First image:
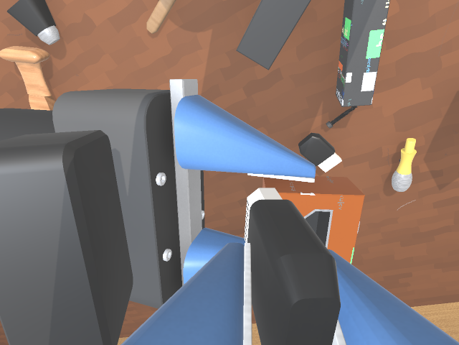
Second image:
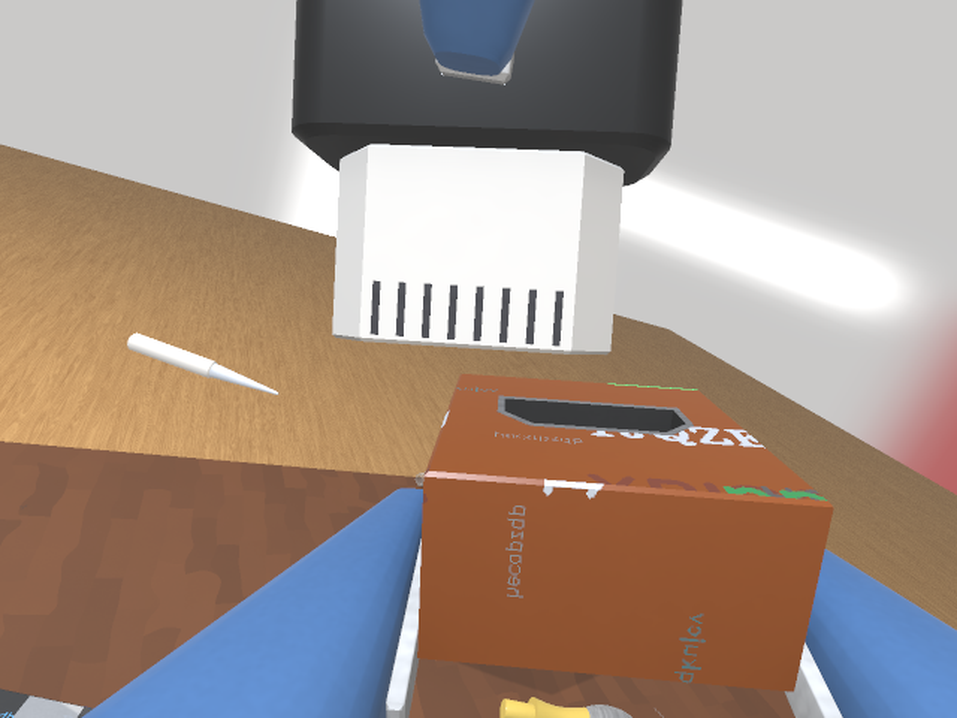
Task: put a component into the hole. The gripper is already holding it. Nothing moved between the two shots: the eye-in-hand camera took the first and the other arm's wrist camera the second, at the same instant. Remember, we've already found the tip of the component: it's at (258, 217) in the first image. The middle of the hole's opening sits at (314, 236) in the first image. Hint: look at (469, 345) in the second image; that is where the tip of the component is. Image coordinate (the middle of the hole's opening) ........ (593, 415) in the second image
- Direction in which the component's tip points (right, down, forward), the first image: [-0.10, -0.33, 0.94]
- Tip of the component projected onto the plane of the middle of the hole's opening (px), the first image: (257, 201)
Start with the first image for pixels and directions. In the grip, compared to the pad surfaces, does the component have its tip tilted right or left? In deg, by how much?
Left, 9 degrees
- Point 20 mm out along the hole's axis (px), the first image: (331, 274)
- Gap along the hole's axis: 11.4 mm
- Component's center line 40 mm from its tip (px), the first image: (307, 334)
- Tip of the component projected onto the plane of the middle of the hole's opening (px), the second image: (462, 491)
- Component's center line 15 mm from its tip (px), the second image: (482, 132)
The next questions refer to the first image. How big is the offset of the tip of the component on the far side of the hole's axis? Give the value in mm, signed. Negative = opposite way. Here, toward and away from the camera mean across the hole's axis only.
-18.9
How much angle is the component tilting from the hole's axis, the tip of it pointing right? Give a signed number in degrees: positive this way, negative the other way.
-9
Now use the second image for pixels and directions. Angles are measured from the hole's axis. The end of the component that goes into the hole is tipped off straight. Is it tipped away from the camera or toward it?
toward
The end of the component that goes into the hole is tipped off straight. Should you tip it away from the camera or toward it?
away
